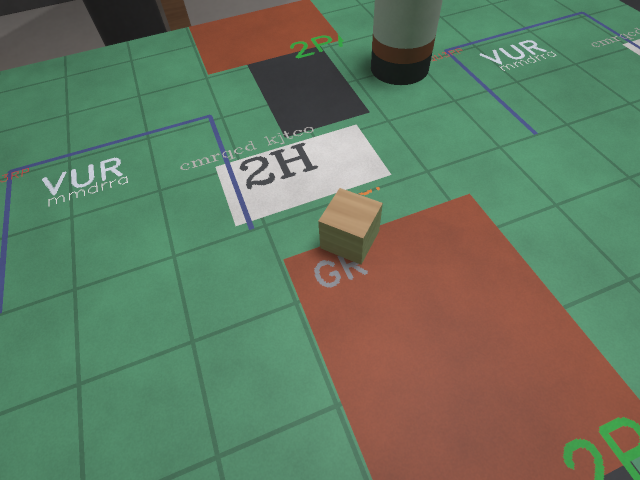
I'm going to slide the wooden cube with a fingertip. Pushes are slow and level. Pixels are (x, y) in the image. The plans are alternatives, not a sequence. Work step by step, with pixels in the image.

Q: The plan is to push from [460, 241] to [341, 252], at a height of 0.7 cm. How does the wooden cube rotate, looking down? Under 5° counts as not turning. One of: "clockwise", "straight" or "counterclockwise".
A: Center of mass: [350, 226]
Looking along the push, its line passes 1.2 cm left of the center of mass.
Pushing on the left turns it clockwise.
Answer: clockwise

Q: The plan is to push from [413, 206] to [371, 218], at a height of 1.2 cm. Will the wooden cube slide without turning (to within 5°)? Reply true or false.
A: Center of mass: [350, 226]
Looking along the push, its line passes 0.1 cm right of the center of mass.
That leaves almost no lever to turn it.
Answer: true

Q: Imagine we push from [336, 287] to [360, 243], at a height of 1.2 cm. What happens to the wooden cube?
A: Center of mass: [350, 226]
Looking along the push, its line passes 0.9 cm right of the center of mass.
Pushing on the right turns it counterclockwise.
Answer: It slides, and turns counterclockwise by about 20° (seen from above).
